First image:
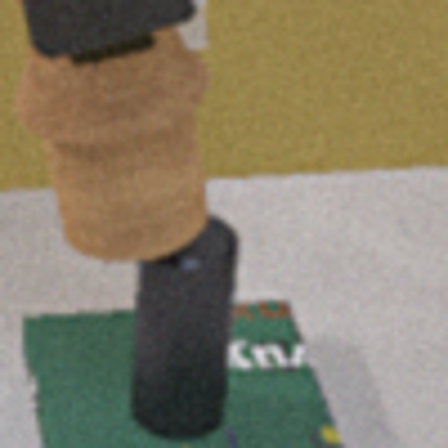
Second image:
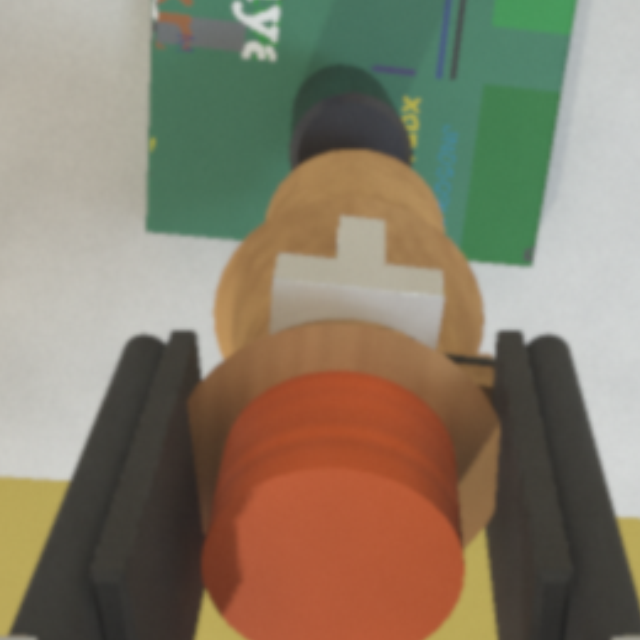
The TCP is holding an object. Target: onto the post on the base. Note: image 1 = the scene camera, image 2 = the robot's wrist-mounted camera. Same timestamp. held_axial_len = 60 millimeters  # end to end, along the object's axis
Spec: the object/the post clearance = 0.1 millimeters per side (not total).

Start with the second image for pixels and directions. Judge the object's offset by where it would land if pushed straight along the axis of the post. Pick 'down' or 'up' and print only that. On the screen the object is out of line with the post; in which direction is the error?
down

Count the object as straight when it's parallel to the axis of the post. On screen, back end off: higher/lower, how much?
Lower, 10°

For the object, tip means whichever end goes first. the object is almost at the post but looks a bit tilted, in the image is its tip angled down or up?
its tip is angled up.

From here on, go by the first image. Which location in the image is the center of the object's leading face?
(135, 220)

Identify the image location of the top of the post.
(189, 234)

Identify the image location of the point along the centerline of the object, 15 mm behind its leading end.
(120, 134)

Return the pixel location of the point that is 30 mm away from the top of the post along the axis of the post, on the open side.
(202, 60)

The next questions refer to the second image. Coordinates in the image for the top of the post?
(351, 157)

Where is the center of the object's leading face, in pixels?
(354, 234)

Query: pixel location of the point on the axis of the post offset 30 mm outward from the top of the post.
(365, 214)

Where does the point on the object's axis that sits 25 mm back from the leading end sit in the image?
(348, 337)

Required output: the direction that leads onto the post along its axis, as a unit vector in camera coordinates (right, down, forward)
[-0.07, -0.39, 0.92]

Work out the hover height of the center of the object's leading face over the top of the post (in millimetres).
3.7

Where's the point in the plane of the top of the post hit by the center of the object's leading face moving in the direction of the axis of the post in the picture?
(353, 227)

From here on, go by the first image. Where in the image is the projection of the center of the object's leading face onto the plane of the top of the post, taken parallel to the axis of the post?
(134, 241)

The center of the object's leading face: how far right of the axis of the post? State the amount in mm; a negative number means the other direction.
-8.1

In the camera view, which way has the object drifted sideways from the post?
To the left
